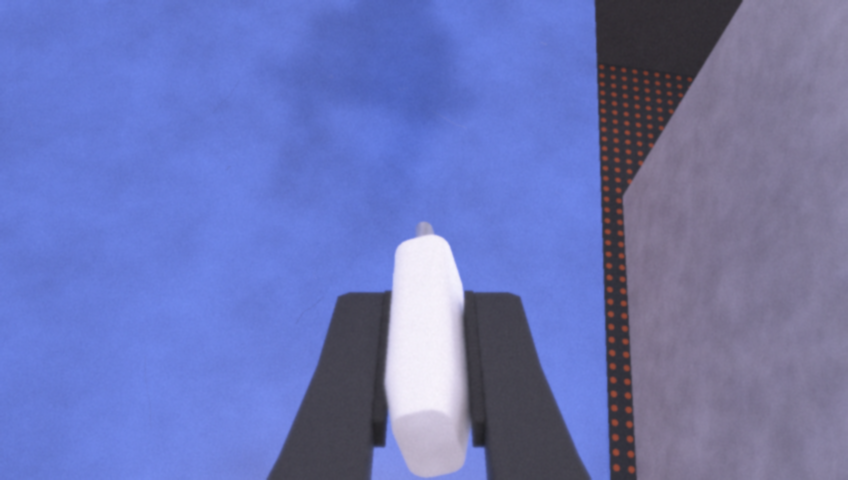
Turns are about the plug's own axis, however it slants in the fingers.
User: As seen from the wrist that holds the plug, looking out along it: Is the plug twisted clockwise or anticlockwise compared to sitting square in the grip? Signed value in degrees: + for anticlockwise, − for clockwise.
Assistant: 17
